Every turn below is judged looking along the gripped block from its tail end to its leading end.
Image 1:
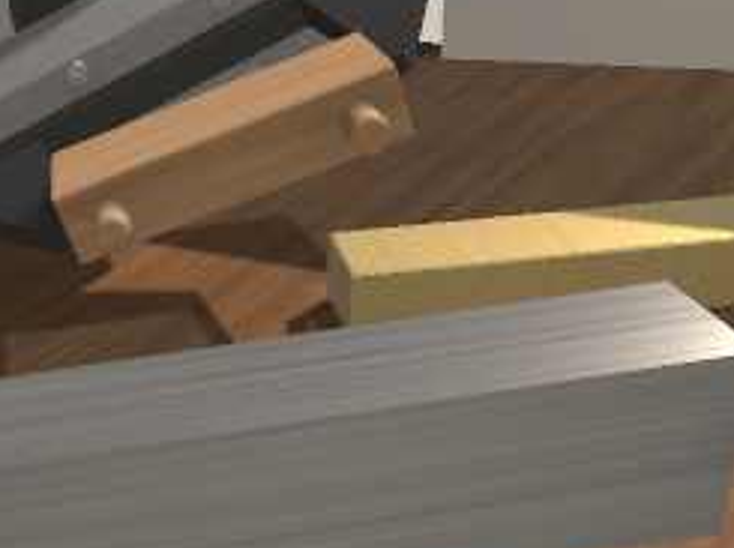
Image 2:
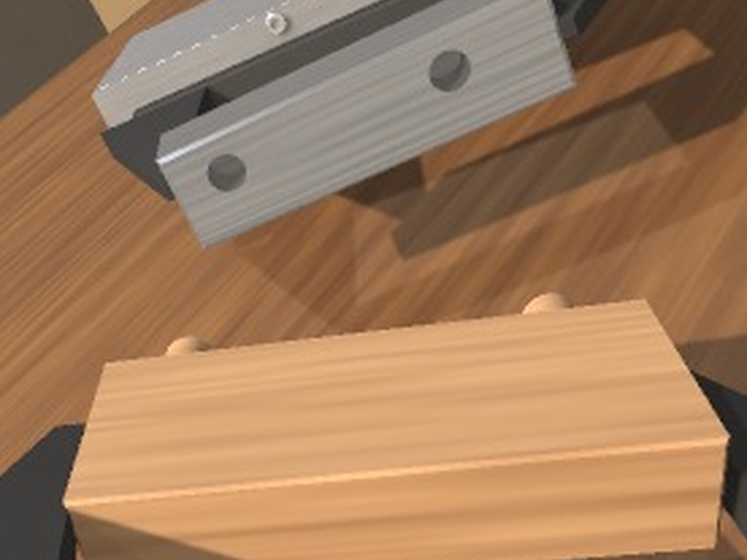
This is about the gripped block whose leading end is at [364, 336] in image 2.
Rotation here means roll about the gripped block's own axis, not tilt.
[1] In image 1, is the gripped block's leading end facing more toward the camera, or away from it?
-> Toward

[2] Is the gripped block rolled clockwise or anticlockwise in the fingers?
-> Anticlockwise
